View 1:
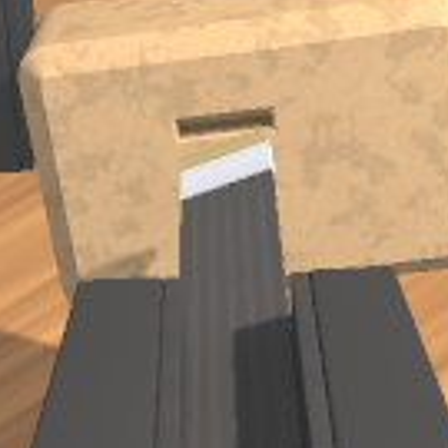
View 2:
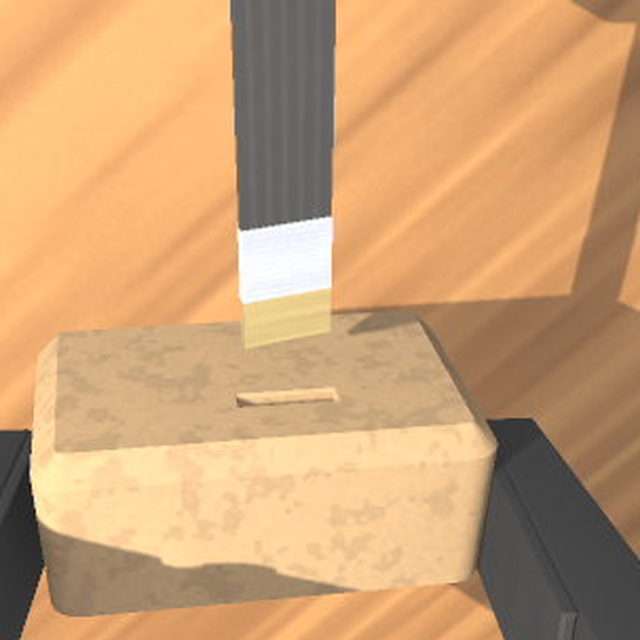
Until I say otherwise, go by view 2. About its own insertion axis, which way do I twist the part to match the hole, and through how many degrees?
Clockwise, through 12 degrees.
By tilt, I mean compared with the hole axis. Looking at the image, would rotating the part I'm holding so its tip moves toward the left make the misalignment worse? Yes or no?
No
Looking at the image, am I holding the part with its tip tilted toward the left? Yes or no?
No
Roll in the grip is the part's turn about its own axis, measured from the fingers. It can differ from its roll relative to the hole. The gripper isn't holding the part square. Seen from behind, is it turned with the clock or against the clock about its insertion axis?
It's turned against the clock.
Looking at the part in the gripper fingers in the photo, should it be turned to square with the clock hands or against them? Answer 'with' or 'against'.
with
